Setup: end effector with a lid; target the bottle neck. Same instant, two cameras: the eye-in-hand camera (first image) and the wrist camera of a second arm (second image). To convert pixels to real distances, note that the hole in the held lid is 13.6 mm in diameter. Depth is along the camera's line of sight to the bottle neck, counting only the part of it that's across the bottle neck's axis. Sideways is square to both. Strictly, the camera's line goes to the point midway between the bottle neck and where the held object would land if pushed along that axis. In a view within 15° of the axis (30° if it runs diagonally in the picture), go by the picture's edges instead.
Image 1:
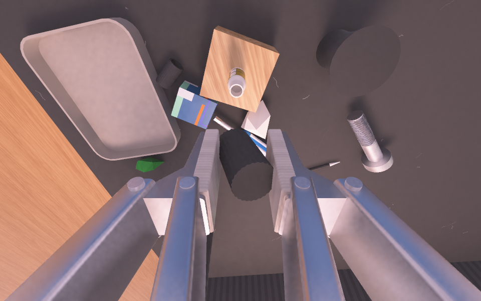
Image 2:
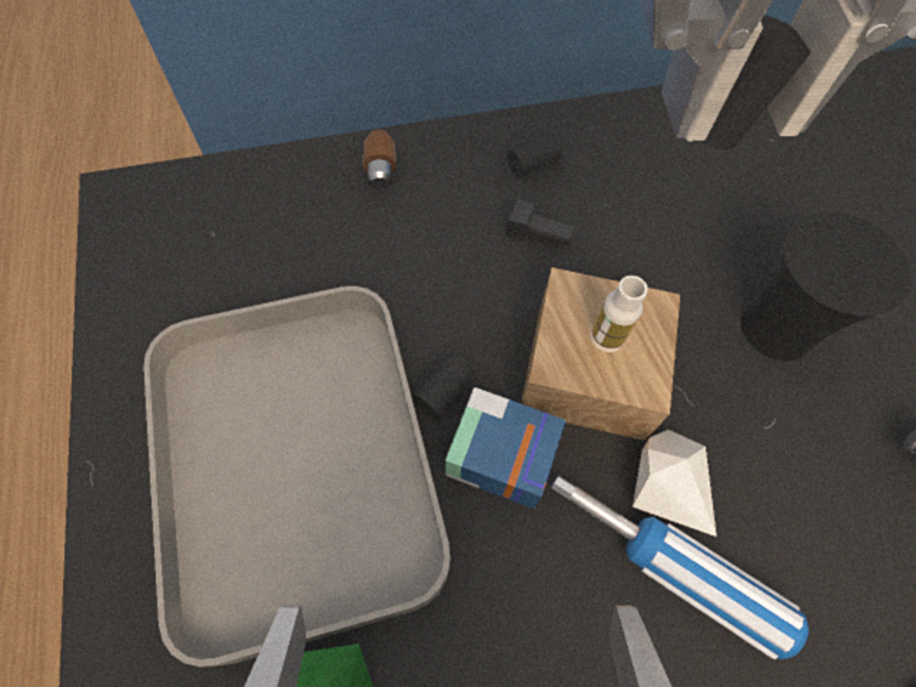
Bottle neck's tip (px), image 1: (236, 91)
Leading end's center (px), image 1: (233, 145)
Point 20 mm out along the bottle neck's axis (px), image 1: (236, 100)
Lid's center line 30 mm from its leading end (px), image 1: (253, 181)
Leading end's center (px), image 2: (710, 129)
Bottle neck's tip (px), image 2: (633, 287)
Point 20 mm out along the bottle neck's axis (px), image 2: (647, 260)
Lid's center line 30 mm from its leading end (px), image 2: (780, 36)
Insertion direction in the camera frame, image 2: [-0.03, 0.45, 0.90]
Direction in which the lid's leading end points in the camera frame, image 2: [-0.29, 0.54, 0.79]
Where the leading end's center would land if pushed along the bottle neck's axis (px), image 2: (632, 281)
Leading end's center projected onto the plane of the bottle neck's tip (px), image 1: (236, 87)
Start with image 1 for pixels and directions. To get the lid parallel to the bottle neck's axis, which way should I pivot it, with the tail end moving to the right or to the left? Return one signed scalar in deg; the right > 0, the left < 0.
-16
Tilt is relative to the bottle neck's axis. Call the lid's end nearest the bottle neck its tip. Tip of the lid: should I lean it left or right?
Right.
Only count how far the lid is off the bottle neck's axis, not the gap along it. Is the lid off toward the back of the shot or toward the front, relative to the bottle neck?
Toward the front
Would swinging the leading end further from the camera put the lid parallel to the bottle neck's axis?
No
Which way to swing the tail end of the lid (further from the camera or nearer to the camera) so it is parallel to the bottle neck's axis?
Further
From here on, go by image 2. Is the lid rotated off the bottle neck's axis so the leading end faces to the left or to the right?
Left
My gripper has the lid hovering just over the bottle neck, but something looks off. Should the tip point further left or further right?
Further right.
